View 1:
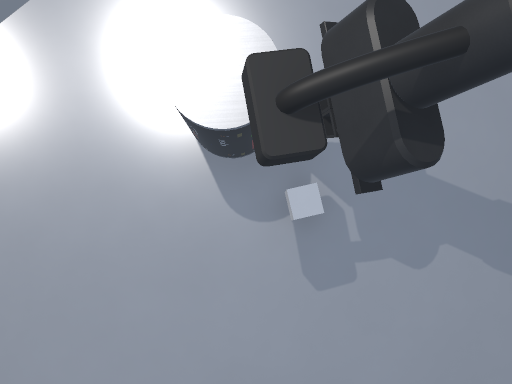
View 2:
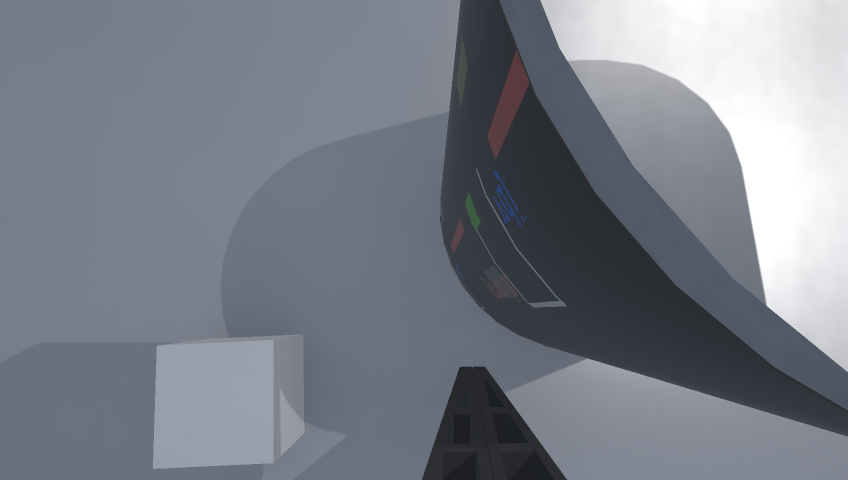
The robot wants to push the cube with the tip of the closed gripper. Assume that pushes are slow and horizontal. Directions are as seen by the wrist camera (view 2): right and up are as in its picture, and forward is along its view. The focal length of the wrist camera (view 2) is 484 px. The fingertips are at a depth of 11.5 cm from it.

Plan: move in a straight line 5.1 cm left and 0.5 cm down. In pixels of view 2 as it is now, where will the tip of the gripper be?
[255, 408]

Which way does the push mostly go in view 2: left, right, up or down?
left

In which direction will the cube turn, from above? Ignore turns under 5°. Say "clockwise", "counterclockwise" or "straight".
clockwise

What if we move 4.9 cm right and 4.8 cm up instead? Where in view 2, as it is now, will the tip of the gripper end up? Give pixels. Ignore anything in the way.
[676, 186]

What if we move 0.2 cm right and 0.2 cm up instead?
[482, 381]
